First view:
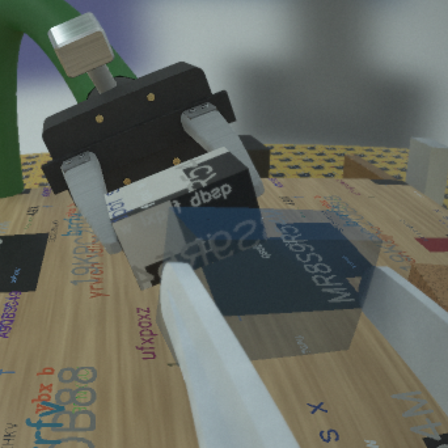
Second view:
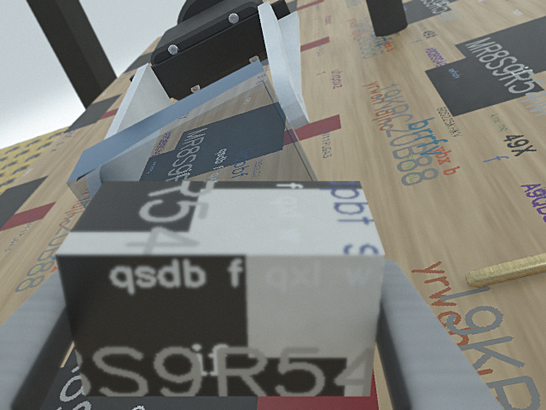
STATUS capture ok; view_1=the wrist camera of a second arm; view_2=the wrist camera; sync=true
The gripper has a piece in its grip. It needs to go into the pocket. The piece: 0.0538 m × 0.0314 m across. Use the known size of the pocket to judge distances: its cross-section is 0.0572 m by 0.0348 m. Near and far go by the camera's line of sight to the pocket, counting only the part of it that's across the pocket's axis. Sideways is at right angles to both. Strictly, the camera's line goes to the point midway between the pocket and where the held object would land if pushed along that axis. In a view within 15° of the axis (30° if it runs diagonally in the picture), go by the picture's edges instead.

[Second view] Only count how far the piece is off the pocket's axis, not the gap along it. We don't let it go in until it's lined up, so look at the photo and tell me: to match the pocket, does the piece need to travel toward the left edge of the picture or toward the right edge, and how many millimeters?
Toward the left edge, 7.7 mm
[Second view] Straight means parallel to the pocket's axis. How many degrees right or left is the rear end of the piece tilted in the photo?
7° left.
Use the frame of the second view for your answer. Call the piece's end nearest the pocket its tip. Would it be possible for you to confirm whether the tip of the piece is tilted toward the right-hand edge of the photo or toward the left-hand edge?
It is tilted toward the right-hand edge.
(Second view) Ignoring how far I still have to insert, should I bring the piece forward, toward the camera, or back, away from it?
I should bring it back.
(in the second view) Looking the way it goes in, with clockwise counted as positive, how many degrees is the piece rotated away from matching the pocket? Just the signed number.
+26
